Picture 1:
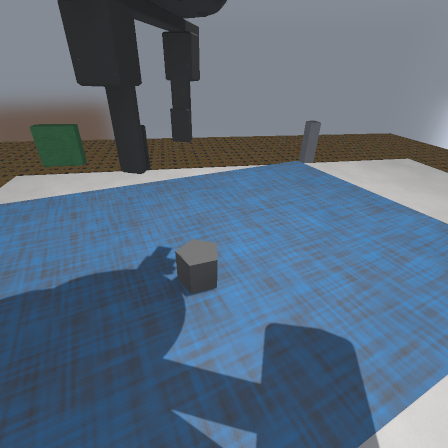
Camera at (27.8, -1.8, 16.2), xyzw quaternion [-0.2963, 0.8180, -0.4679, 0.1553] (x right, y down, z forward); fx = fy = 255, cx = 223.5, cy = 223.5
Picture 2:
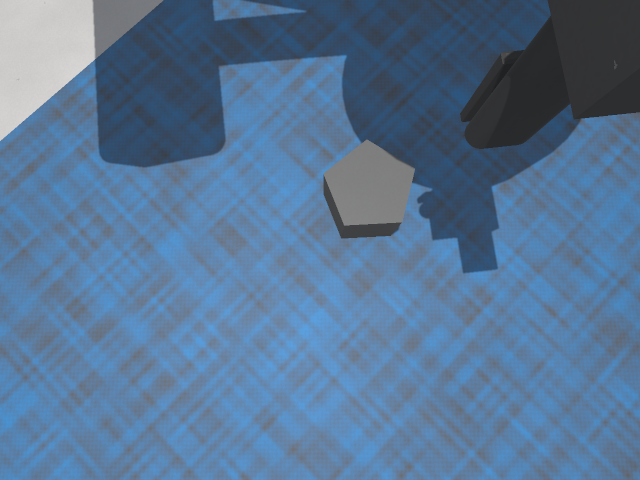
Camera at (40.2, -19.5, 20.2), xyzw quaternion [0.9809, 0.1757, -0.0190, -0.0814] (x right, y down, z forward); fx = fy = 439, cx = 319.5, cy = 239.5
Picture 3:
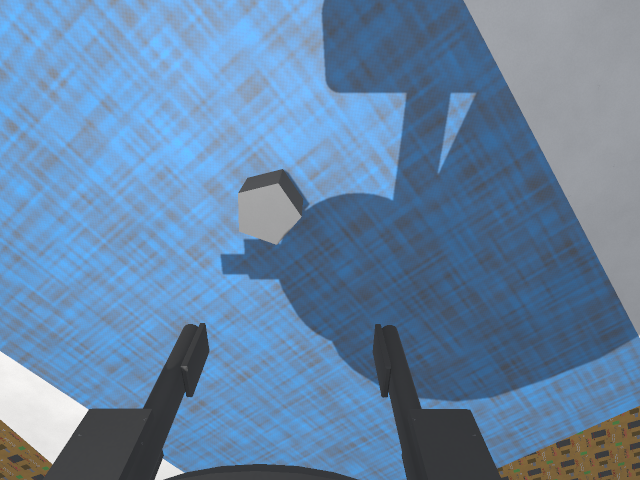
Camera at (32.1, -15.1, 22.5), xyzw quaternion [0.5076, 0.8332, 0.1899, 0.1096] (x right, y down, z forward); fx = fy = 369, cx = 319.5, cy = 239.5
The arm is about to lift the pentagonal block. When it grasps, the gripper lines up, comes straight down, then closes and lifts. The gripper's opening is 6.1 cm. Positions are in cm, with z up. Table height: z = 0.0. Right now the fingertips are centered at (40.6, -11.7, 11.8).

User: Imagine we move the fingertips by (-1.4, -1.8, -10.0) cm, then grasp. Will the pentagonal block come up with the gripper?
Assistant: Yes

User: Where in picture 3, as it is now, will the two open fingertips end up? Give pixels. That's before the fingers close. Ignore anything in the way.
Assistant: (232, 195) and (335, 196)

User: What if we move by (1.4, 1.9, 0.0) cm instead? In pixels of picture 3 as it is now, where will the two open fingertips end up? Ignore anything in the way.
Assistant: (242, 379) and (397, 379)

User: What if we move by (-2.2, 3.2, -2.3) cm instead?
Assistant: (314, 290) and (459, 291)
